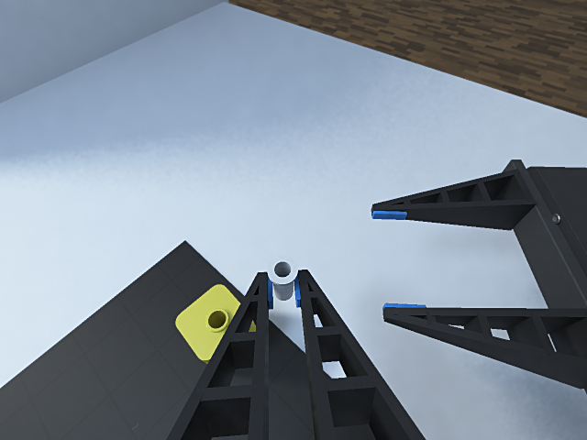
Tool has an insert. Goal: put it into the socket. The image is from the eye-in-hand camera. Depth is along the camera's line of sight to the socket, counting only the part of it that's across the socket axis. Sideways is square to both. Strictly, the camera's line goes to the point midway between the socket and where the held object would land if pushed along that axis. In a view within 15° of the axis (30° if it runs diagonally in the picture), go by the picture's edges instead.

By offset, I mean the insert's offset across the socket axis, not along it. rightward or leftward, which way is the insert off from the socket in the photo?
rightward
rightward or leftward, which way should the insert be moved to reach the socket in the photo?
leftward
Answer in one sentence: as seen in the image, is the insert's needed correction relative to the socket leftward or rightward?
Its needed correction is leftward.
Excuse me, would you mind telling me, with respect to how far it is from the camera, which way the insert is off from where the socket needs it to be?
Too near the camera
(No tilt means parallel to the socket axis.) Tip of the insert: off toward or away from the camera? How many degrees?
Away, 6°
